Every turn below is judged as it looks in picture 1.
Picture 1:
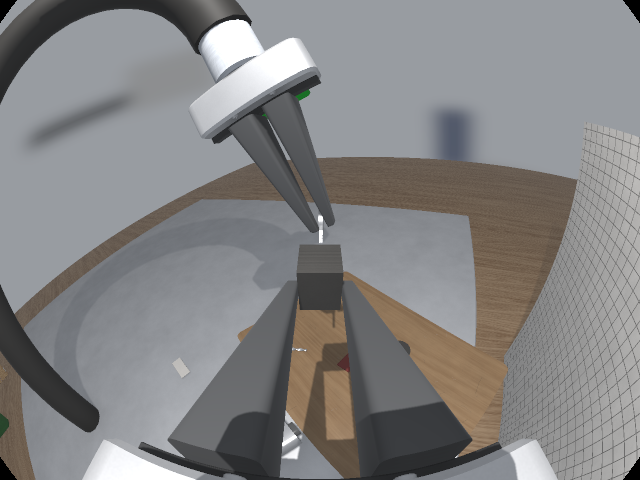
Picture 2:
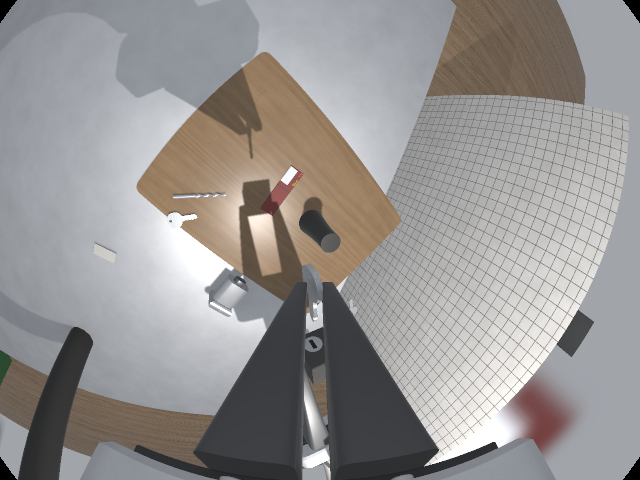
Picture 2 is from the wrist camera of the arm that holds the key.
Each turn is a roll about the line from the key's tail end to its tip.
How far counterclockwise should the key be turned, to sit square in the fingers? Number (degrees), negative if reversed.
24.6
